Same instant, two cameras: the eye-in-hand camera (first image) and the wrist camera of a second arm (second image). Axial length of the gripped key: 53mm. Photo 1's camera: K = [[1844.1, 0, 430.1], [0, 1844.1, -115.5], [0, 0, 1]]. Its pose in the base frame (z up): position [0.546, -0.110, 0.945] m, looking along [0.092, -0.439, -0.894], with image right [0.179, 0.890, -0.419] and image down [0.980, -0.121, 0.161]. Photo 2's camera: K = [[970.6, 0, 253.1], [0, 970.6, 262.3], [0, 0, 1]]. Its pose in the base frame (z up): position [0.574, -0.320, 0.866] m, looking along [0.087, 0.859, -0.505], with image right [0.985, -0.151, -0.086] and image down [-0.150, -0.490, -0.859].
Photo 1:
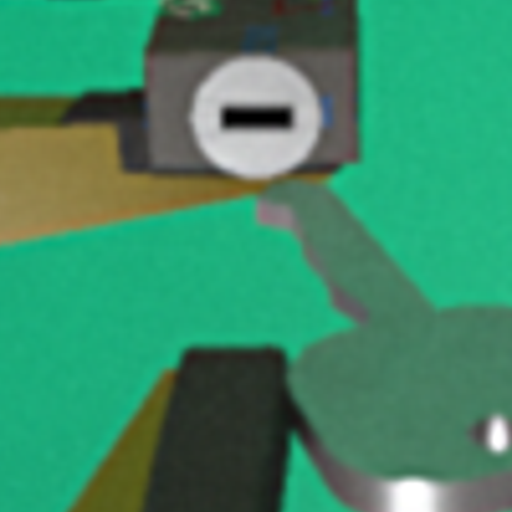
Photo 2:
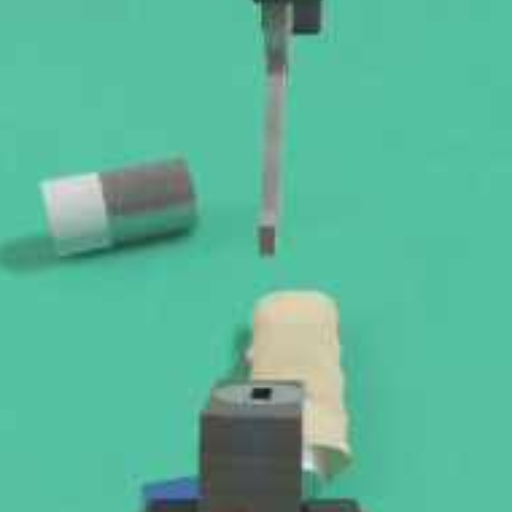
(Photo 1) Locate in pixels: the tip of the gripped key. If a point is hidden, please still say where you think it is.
(283, 192)

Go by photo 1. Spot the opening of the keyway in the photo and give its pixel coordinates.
(256, 117)

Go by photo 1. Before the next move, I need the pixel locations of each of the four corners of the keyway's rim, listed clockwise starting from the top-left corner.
(218, 106), (293, 104), (294, 129), (220, 131)

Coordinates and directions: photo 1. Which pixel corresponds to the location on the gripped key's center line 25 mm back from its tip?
(376, 307)

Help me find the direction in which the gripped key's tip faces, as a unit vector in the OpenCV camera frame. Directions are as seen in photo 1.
[-0.38, -0.24, 0.89]

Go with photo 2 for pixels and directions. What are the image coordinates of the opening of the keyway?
(261, 393)

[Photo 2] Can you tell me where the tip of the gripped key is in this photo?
(267, 255)

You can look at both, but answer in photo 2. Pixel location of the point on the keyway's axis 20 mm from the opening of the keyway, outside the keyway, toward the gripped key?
(263, 248)

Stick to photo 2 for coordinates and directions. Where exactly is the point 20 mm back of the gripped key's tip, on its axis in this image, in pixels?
(273, 123)

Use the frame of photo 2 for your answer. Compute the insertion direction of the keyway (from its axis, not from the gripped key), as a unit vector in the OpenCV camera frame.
[-0.01, 1.00, 0.07]

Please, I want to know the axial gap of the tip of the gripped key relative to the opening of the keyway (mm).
19

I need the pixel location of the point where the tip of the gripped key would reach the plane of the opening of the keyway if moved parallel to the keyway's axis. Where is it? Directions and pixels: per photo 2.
(265, 388)

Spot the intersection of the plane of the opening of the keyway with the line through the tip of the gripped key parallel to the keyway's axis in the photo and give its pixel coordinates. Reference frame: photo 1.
(291, 119)

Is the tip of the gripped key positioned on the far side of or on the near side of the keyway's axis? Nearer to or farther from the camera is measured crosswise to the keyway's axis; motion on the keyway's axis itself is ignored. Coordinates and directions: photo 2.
far side

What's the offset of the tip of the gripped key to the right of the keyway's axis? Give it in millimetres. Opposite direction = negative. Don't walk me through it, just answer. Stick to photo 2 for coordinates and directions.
1

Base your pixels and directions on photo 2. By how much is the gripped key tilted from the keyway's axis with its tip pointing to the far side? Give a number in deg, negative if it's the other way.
-20.4

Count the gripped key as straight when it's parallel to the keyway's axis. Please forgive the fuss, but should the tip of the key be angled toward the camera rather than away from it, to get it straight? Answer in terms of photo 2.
No
